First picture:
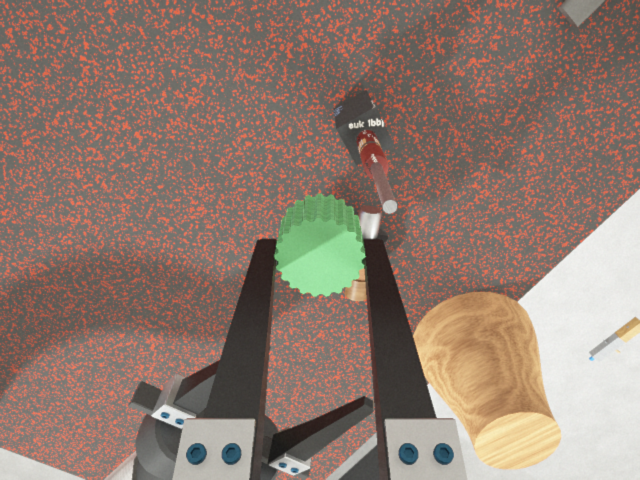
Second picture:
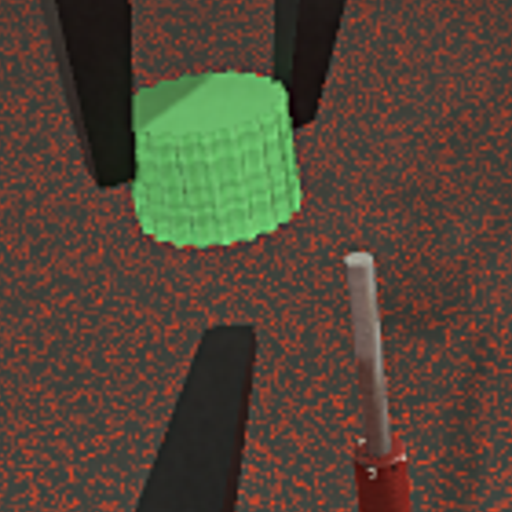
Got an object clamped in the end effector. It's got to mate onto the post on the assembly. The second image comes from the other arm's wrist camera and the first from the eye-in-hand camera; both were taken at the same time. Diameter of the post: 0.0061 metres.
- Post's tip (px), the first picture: [390, 206]
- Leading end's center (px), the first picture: [320, 230]
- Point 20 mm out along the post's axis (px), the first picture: [397, 227]
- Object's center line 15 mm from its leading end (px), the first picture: [320, 250]
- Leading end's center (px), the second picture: [221, 208]
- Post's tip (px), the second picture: [359, 259]
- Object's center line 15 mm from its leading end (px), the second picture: [206, 134]
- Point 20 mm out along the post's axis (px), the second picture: [350, 172]
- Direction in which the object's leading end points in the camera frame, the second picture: [0.06, 0.84, 0.55]
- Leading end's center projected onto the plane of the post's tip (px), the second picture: [238, 308]
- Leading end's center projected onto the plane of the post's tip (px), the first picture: [320, 207]
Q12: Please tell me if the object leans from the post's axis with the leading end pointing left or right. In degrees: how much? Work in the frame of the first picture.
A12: Right, 1°
